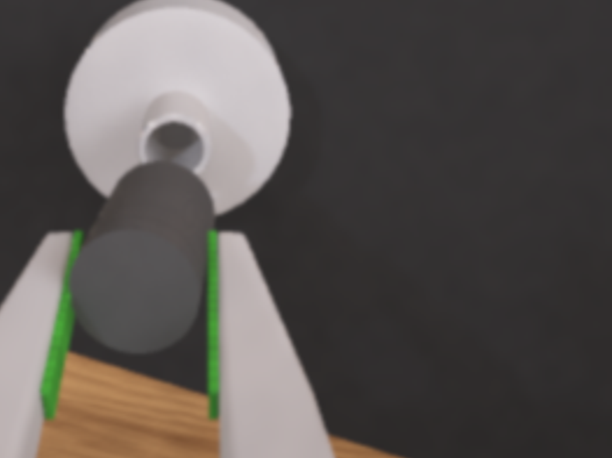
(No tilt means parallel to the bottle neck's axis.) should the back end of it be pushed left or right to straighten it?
right
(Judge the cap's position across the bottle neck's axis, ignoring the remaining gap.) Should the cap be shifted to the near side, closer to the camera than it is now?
Yes
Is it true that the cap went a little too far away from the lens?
Yes
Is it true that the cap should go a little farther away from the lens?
No
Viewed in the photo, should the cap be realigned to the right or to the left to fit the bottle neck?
Right
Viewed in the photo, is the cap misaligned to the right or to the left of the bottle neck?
Left
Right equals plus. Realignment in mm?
1.1 mm
